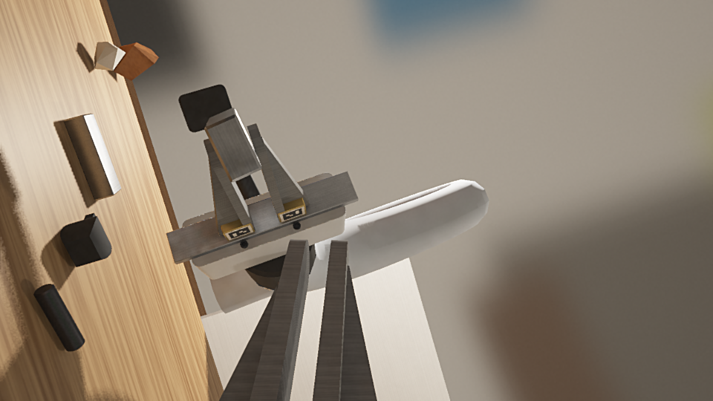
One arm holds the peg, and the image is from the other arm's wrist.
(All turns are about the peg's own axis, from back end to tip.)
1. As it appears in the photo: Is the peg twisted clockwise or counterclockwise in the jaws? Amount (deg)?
6° counterclockwise
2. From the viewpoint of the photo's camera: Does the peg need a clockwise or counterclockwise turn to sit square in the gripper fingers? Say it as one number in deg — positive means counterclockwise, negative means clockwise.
-6
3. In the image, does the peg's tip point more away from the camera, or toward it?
Toward
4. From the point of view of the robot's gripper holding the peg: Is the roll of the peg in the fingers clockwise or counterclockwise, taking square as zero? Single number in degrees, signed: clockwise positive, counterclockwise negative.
6
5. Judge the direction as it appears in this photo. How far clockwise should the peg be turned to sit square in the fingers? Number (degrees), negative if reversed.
6
